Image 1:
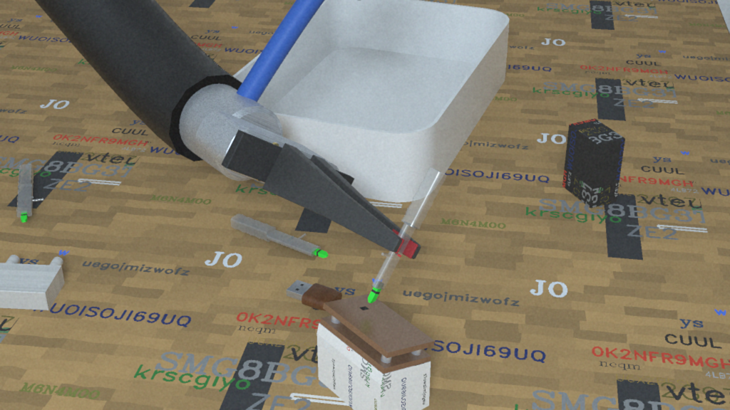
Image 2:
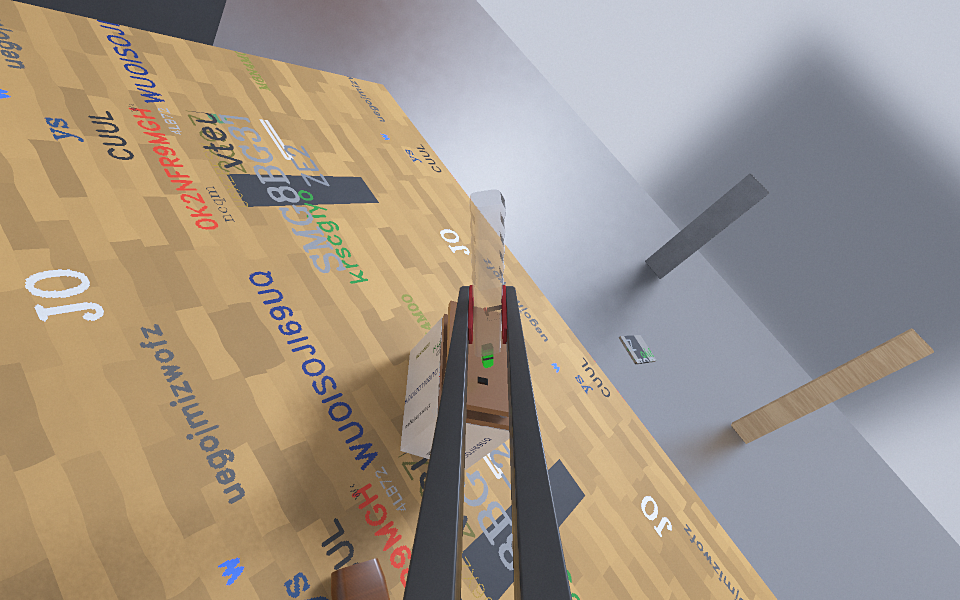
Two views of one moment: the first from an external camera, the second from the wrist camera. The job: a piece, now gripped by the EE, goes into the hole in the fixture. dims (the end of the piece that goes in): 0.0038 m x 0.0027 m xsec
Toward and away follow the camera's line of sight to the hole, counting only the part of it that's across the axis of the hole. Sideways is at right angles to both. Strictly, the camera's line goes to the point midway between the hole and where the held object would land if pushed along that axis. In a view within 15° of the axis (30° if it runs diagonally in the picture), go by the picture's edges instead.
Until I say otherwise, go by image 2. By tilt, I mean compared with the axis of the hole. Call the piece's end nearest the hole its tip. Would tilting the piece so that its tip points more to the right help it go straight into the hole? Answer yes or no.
no
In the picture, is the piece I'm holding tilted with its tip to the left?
No
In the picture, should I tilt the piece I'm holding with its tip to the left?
Yes
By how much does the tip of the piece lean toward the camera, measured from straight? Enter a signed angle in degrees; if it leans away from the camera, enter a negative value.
-10.1°
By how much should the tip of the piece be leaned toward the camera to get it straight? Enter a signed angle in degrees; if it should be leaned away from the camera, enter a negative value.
10.1°
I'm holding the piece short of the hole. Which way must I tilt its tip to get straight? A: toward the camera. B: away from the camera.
A
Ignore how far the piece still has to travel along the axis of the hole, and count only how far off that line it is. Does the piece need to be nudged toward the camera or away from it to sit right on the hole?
Toward it
